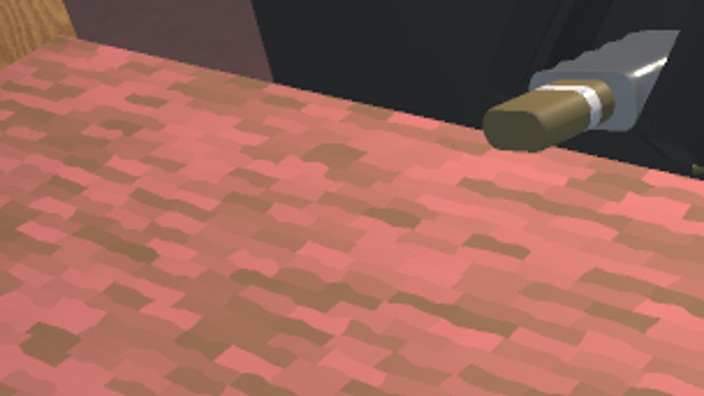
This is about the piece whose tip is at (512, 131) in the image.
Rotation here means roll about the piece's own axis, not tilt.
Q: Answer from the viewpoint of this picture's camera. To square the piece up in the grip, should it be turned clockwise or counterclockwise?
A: Clockwise
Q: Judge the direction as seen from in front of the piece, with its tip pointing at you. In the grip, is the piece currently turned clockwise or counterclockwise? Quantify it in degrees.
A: Counterclockwise, 11°
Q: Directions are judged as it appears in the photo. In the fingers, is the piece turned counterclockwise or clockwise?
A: Counterclockwise
